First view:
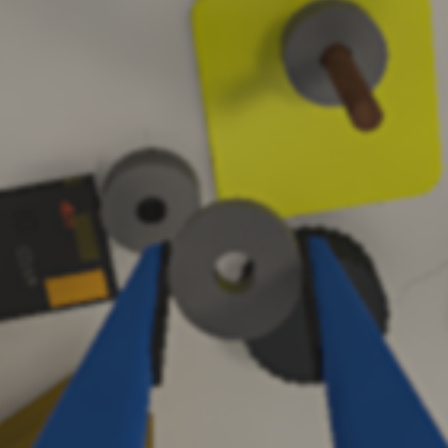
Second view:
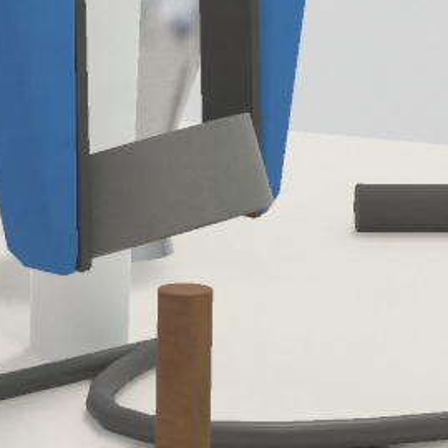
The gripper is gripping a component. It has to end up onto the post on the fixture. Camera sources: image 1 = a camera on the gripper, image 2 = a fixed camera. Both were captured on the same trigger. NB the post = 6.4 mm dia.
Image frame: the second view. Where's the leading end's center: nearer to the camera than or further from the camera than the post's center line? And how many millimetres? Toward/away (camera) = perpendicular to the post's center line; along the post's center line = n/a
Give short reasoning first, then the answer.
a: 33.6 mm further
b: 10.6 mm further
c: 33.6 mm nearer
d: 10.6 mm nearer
The second view: leading end at (161, 236), post at (185, 288)
The first view: leading end at (235, 261), post at (367, 116)
Let g be the gap along the axis, d the offset away from the second view's camera, and s the offset to the right in the second view
s ≈ -2.7 mm
In the second view it looks 4.9 mm out along the axis: 0.98 g + 0.22 d = 4.9
In the first view it looks -33.1 mm across the axis (right is positive): 0.96 d + 0.3 s = -33.1
Solving: g = 12.6 mm, d = -33.6 mm
So: c
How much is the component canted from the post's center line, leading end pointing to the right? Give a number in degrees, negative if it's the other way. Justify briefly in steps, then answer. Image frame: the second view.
Leading end at (161, 236)
10 mm back along its center line: (134, 137)
If it were straight, that would be at (163, 134)
The difference has a component of 28.7 px to the left
At about 10.19 px/mm, that's 28.7 / 10.19 = 2.8 mm
Its back end leans asin(2.8 / 10) = 16° that way, so its leading end points to the right
So: 16
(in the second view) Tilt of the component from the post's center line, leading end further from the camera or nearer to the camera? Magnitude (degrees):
10° nearer
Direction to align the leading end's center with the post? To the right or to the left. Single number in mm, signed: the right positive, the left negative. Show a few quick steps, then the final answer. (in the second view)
Leading end at (161, 236), post at (185, 288)
Gap along the axis ≈ 12.5 mm
Pushed straight on, it lands at (158, 365)
Its miss has a component of 25.0 px to the left
Scale that way ≈ 9.38 px/mm
Offset = 25.0 / 9.38 = 2.7 mm
So: 2.7
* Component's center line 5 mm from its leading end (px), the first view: (235, 267)
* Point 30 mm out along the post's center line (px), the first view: (405, 189)
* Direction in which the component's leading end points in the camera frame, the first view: [-0.01, 0.01, 1.00]
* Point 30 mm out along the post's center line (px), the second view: (190, 28)
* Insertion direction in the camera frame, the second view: [-0.02, 1.00, -0.01]
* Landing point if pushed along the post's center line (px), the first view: (230, 227)
